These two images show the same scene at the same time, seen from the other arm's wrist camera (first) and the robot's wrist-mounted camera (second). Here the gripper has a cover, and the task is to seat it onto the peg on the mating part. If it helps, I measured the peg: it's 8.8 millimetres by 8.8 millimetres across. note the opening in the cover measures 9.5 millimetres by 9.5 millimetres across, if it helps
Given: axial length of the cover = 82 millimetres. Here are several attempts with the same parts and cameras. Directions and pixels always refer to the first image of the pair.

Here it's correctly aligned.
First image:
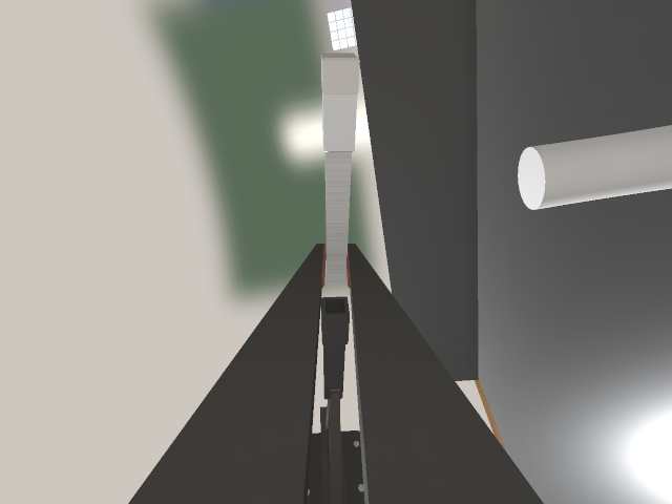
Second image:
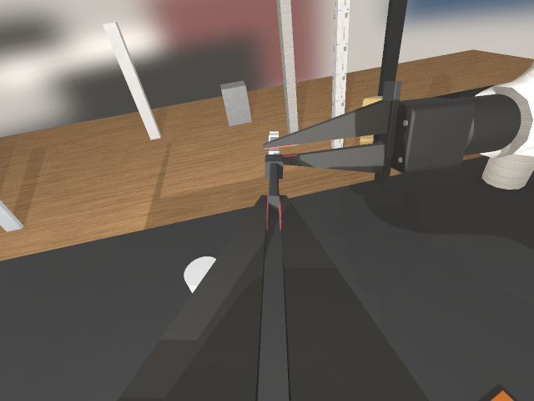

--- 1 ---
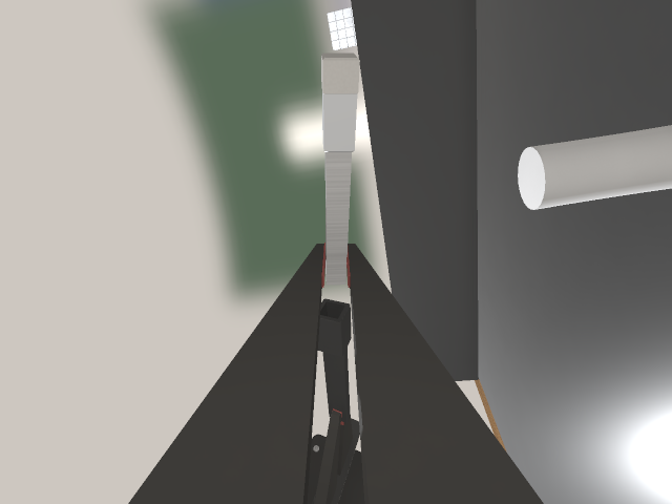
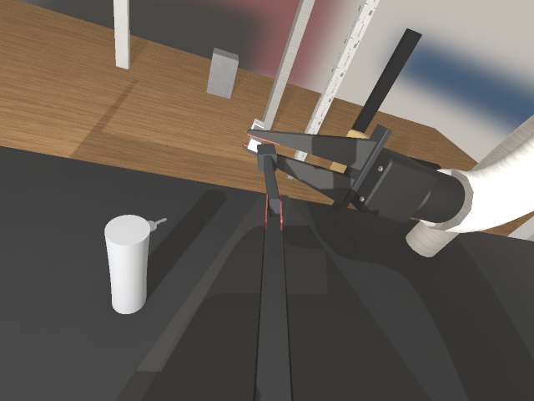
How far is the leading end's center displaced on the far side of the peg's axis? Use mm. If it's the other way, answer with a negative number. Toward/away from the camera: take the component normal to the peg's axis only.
-10
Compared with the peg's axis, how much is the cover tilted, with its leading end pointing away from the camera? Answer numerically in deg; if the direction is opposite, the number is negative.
+6
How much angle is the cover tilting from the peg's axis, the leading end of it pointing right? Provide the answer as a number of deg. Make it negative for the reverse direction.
-4
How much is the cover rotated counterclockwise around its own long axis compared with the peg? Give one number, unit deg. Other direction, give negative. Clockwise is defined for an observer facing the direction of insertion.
+25
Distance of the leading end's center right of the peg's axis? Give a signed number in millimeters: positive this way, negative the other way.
-1
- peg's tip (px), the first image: (335, 278)
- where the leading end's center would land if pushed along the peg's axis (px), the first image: (332, 293)

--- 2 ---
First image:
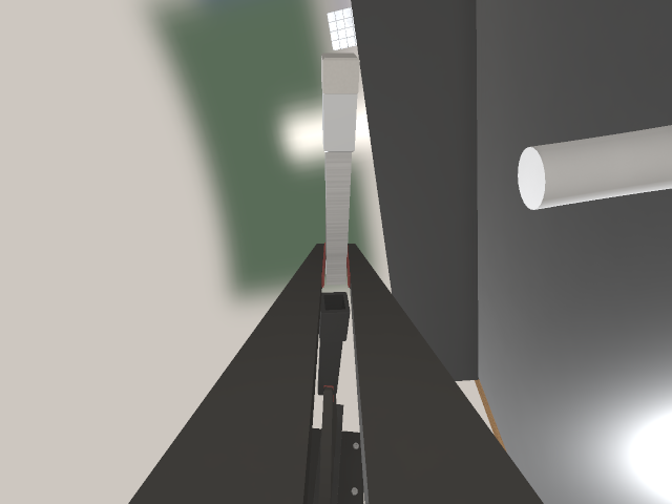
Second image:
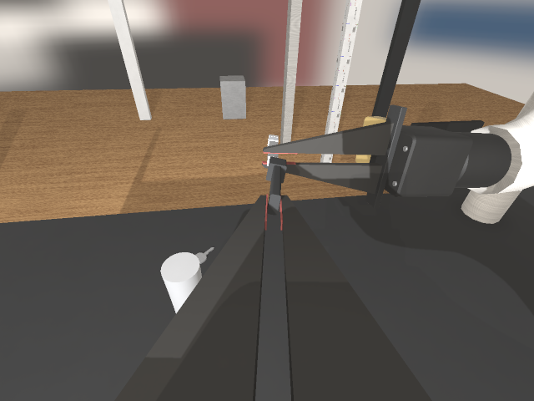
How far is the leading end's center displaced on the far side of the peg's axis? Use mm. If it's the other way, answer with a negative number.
-4
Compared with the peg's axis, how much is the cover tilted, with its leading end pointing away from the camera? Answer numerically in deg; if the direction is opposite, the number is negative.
-2
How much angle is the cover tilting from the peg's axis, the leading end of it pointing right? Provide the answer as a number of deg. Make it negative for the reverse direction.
+3
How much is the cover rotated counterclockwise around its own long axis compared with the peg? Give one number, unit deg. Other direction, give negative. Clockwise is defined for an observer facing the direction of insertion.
-2
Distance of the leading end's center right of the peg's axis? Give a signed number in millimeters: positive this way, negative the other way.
0
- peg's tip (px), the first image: (335, 278)
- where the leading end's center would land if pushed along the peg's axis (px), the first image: (334, 283)

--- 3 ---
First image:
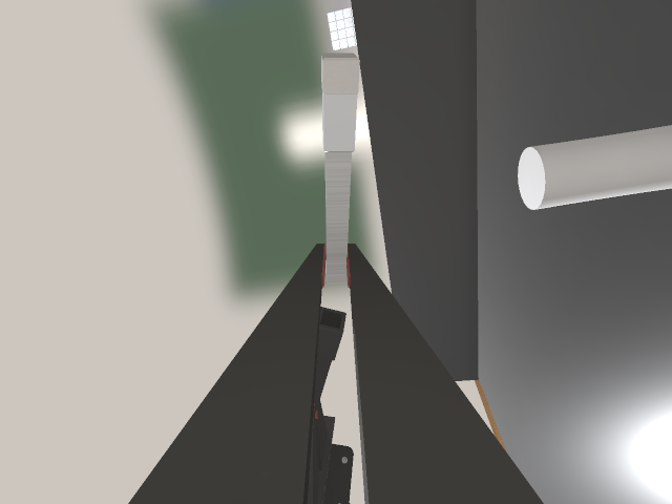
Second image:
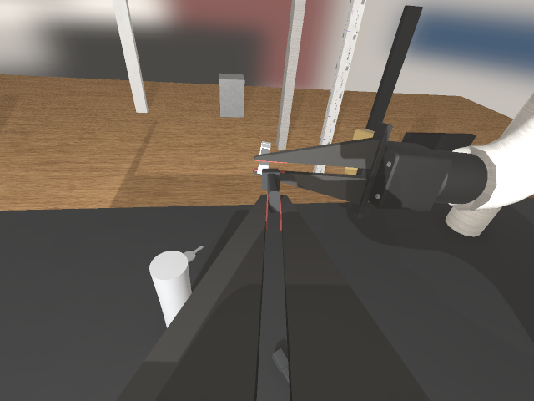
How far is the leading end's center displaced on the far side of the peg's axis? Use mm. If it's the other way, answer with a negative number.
-7
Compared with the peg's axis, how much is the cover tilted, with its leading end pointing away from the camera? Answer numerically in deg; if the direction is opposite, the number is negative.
+1
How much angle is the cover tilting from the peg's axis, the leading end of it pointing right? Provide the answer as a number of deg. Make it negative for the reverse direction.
+10
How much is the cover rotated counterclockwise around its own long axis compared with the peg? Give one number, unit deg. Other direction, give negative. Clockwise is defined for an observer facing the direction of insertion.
+12
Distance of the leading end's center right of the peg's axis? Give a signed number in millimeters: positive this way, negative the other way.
-2
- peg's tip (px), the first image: (335, 278)
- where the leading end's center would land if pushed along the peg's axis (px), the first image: (331, 288)

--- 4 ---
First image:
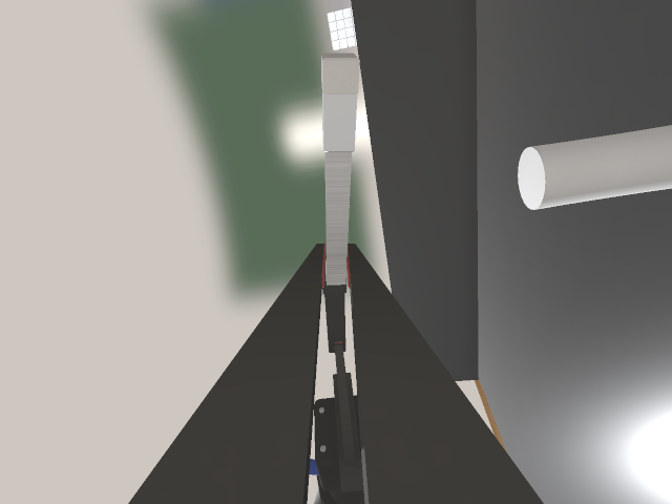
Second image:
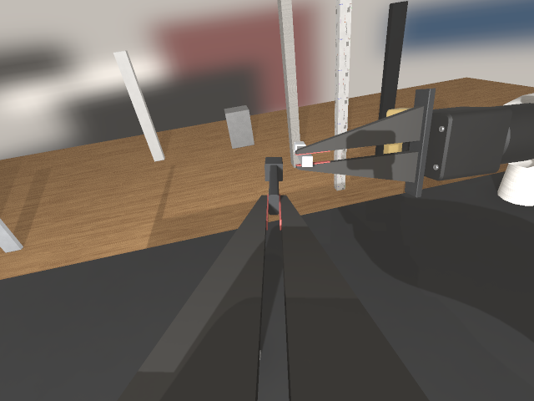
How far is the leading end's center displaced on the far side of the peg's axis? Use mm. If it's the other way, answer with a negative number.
+29
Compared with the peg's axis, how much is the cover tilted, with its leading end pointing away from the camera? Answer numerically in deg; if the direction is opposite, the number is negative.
0
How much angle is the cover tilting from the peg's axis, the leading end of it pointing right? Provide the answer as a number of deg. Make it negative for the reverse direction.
-3
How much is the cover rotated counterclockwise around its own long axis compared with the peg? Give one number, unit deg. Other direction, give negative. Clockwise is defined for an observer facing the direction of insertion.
0
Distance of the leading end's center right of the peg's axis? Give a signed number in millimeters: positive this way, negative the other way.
-2
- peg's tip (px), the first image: (335, 278)
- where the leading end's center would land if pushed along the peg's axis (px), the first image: (332, 242)
